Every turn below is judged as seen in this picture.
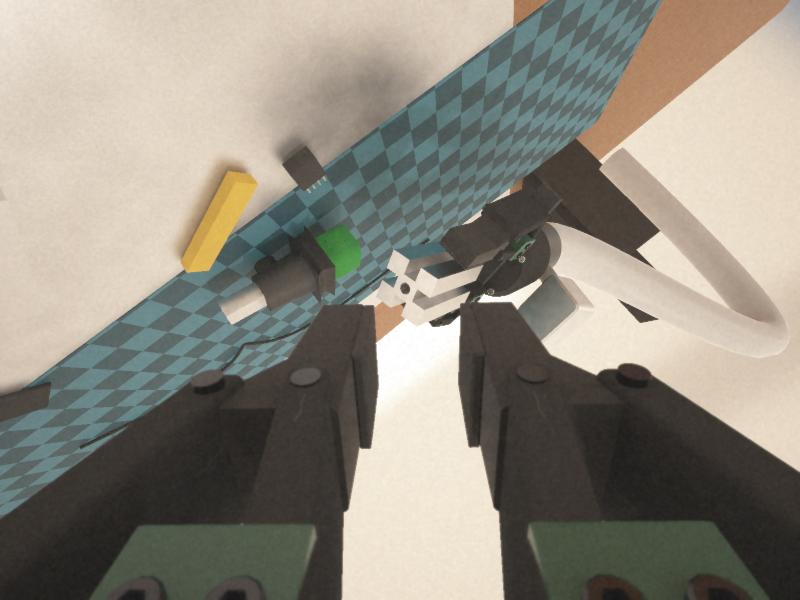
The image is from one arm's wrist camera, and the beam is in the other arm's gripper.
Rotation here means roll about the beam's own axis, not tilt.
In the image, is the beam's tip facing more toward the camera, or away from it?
Toward
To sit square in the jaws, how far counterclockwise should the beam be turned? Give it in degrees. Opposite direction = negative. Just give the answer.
-15
